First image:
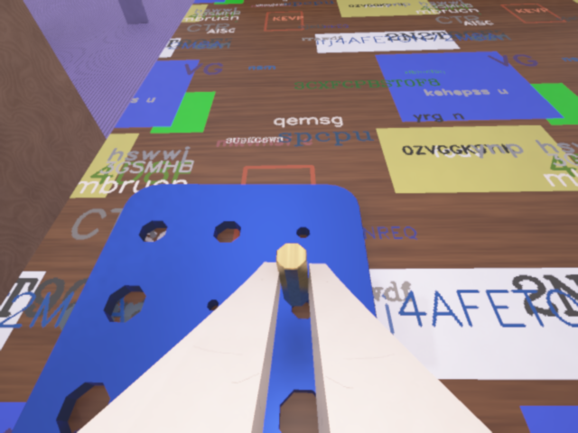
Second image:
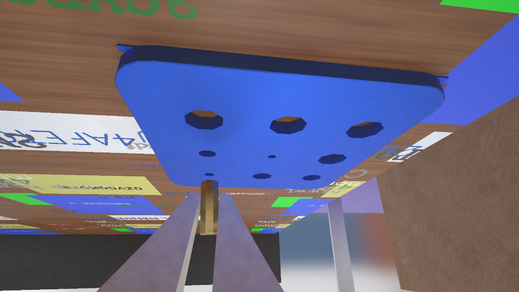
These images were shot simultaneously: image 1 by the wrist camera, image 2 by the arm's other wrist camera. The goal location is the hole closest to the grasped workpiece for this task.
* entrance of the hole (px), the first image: [303, 307]
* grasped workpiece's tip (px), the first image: [296, 294]
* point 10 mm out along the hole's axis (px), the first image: [303, 297]
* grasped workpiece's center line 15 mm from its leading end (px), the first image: [294, 276]
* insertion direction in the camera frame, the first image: [0.03, 0.64, 0.77]
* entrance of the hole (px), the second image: [207, 154]
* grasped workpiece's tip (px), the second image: [209, 182]
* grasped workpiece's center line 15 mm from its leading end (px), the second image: [209, 208]
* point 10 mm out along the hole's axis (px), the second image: [206, 169]
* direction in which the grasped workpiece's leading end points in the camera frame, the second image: [-0.07, -0.92, 0.39]
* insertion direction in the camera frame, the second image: [-0.02, -0.91, 0.42]
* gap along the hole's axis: 19.1 mm
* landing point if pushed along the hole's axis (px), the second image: [211, 152]
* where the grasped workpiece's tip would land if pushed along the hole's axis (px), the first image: [296, 312]

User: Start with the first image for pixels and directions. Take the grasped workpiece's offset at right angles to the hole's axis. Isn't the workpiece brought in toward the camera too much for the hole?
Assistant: Yes

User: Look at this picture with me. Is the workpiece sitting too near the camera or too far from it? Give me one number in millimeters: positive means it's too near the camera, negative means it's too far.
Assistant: +2.7 mm

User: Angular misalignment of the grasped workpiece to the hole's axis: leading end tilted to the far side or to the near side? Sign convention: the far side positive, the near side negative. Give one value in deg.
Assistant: -1

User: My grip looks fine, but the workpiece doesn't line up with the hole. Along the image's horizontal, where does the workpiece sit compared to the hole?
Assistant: To the left of it.

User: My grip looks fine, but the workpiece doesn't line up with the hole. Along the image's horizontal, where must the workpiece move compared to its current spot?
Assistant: To the right of it.

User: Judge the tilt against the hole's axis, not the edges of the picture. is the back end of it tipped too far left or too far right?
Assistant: left

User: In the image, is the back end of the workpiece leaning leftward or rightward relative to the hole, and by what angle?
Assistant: Leftward, 3°
